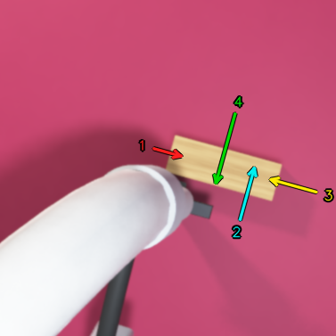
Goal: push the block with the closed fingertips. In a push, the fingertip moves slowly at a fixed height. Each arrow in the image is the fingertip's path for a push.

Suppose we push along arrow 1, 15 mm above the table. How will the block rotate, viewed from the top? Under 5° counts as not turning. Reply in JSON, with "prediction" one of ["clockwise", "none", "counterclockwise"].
{"prediction": "none"}

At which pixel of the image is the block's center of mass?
[224, 167]

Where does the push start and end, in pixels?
From [153, 148] to [180, 156]
